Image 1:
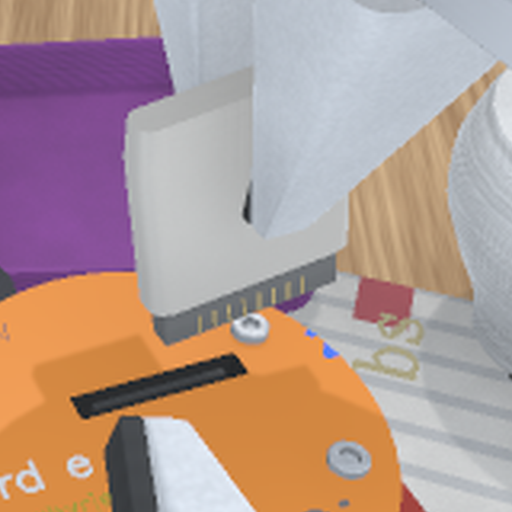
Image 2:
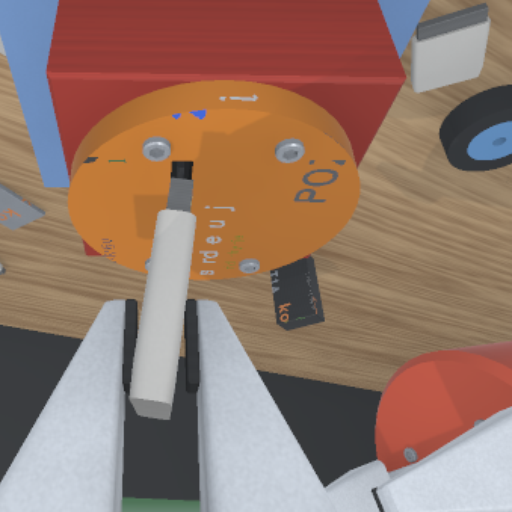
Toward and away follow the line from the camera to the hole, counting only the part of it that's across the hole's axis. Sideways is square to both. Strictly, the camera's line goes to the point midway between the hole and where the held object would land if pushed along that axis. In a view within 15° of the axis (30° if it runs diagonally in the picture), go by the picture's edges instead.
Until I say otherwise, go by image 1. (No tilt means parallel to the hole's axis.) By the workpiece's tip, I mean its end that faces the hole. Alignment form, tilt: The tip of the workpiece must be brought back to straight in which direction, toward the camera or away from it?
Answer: The tip must be brought back 2° away from the camera.
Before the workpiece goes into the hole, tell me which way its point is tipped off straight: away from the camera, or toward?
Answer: Toward
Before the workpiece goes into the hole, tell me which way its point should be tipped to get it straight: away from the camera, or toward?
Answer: Away
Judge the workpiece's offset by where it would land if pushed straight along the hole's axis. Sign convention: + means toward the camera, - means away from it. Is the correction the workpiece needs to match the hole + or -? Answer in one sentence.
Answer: The correction is +.
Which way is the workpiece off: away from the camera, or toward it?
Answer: away
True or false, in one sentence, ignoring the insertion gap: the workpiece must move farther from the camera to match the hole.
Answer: False, it must not move farther from the camera.
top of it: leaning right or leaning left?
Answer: left
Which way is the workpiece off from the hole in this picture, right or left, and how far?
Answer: Right, 10 mm
